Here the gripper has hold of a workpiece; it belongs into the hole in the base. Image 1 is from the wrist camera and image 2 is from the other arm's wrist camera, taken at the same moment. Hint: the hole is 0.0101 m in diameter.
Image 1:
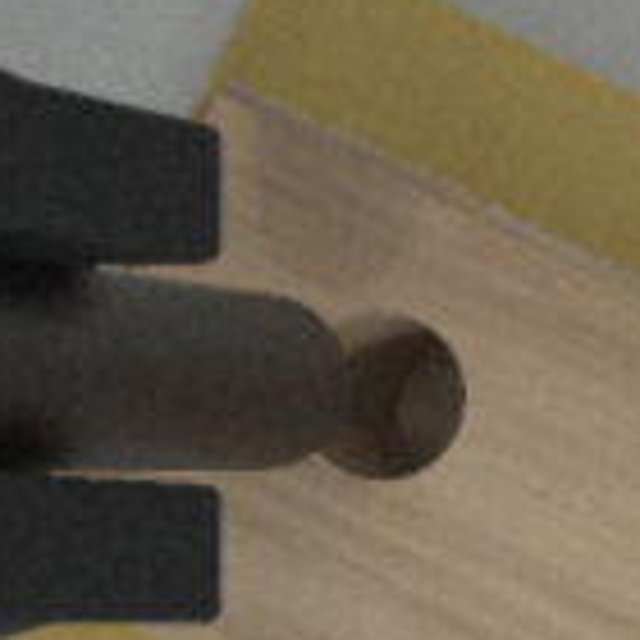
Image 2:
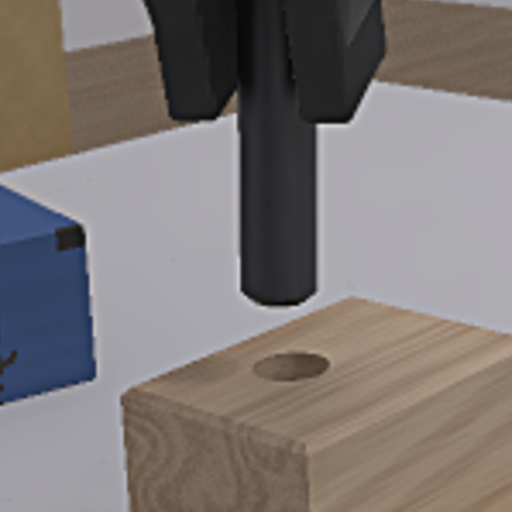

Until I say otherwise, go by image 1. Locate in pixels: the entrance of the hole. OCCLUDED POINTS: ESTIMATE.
(381, 396)

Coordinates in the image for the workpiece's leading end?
(270, 382)

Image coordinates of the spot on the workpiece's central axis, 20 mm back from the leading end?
(121, 372)

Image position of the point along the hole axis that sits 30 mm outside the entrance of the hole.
(180, 353)

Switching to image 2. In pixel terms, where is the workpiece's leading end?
(279, 297)

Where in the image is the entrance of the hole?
(291, 366)

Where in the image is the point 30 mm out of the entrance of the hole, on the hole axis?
(277, 138)

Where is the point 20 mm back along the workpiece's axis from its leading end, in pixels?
(277, 142)

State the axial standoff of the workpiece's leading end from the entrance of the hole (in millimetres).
10.3

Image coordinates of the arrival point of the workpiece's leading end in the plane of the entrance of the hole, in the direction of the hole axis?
(283, 374)

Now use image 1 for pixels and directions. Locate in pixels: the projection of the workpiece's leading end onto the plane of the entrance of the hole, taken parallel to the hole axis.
(334, 395)

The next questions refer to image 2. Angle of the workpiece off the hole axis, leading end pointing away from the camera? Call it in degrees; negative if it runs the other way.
1

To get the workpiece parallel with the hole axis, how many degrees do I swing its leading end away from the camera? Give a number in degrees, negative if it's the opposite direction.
-1

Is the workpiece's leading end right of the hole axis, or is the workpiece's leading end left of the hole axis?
left

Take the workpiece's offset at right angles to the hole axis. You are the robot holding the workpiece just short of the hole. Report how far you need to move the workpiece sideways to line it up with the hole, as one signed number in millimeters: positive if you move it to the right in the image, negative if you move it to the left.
+1.0 mm

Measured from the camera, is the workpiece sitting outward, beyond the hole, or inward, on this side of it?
Inward

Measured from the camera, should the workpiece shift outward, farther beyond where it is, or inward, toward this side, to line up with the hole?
Outward

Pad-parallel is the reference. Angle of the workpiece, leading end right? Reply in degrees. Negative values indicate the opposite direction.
-3

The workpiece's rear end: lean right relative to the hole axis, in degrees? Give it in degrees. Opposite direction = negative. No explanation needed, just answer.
3

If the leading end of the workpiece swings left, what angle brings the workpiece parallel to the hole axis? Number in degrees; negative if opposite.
-3

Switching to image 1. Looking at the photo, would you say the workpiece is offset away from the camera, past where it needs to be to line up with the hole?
Yes

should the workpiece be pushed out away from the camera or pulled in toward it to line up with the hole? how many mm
pulled in toward the camera, 2.8 mm
